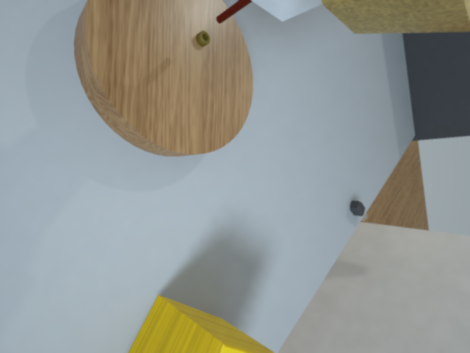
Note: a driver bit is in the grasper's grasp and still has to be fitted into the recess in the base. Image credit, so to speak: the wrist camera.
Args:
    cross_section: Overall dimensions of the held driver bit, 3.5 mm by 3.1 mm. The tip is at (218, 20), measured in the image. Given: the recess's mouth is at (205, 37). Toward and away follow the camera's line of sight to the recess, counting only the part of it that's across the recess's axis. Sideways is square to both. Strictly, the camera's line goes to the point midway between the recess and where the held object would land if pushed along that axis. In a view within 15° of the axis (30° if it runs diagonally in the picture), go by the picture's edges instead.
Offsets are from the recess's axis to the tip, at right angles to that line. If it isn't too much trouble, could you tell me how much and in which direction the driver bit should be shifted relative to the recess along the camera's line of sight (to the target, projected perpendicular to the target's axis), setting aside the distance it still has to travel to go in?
3 mm away from the camera
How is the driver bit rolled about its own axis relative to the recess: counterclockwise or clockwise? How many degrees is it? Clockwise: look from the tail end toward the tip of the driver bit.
Hard to tell from this view: probably between 36° clockwise and 14° counterclockwise. I'd look again from closer, or from another side.
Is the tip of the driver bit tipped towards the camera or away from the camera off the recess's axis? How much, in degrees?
0°
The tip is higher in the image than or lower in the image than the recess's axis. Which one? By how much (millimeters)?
higher, 3 mm
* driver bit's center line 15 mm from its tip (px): (239, 4)
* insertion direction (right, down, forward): [-0.68, 0.00, 0.74]
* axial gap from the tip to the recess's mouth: 16 mm
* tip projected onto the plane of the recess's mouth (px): (199, 34)
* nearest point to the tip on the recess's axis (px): (225, 23)
